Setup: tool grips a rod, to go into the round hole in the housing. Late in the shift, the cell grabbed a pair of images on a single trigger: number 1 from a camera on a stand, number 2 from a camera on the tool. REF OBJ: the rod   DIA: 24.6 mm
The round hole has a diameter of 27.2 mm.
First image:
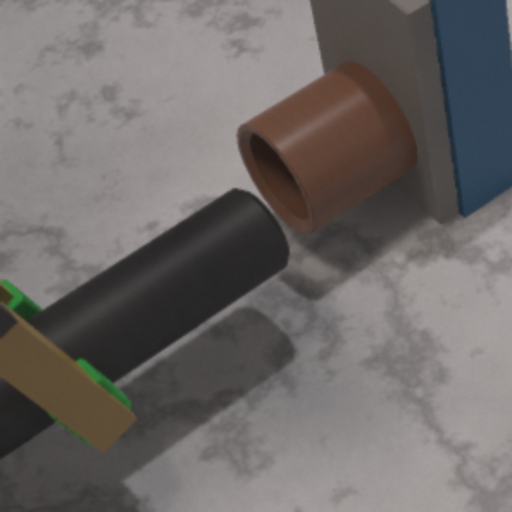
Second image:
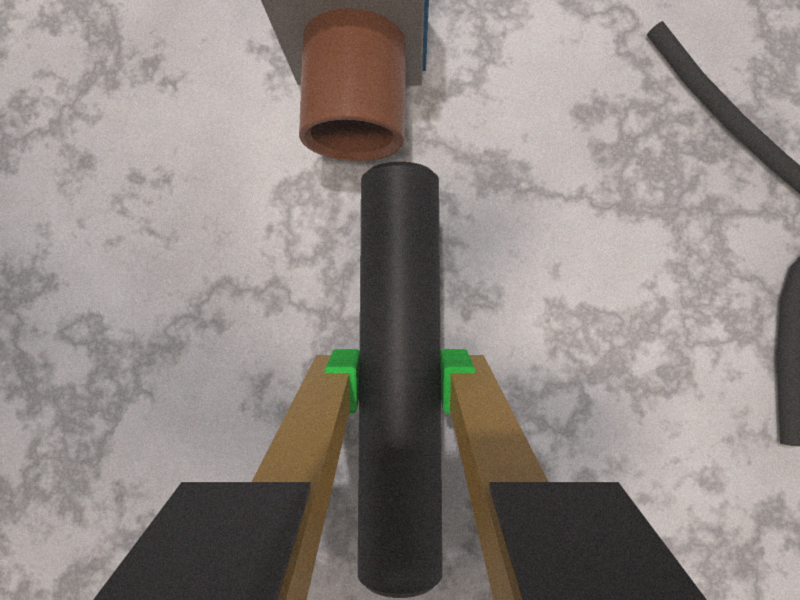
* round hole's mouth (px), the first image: [274, 180]
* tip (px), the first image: [264, 224]
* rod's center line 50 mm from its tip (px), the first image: [98, 333]
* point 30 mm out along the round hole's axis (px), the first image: [179, 240]
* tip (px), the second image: [399, 174]
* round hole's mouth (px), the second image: [352, 141]
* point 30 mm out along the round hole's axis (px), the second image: [349, 230]
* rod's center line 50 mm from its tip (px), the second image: [399, 333]
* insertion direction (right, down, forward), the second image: [0.02, -0.99, 0.11]
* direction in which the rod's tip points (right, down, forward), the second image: [0.00, -0.99, 0.11]
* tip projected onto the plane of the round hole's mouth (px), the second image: [400, 133]
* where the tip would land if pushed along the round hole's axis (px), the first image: [307, 197]
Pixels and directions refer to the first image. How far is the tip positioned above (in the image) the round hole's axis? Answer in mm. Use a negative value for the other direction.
-8
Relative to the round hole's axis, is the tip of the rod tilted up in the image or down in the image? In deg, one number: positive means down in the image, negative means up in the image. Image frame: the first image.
-1
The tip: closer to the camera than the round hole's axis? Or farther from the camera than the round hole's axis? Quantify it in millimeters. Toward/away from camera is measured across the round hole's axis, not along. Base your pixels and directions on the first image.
closer, 15 mm
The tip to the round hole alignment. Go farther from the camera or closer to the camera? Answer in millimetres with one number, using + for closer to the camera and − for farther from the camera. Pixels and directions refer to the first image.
-15
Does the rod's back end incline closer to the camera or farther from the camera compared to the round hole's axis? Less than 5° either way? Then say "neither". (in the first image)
neither
